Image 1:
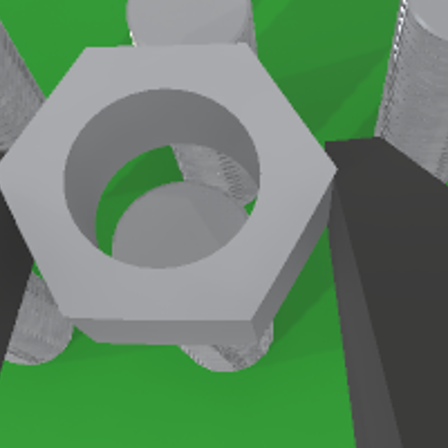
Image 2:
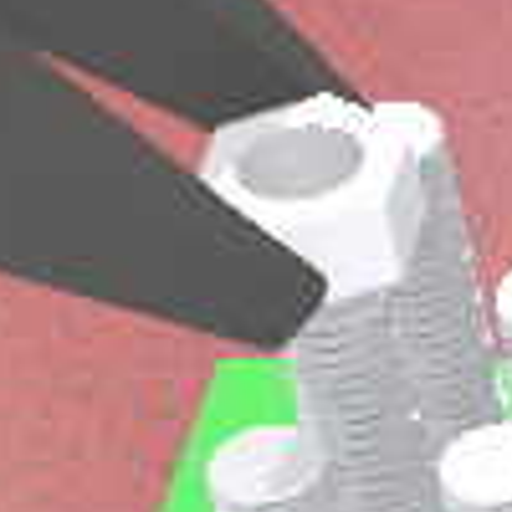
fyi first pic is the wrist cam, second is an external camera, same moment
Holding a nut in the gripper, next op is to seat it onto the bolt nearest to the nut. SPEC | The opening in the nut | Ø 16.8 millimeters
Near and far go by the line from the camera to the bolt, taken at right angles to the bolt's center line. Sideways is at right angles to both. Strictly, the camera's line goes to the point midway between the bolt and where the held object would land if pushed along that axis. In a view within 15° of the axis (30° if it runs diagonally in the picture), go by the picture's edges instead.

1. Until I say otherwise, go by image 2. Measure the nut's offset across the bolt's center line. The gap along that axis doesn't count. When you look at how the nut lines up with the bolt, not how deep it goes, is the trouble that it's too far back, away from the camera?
No
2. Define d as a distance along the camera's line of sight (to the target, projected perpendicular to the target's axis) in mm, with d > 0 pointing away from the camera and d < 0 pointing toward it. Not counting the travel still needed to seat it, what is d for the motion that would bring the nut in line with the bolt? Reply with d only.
1
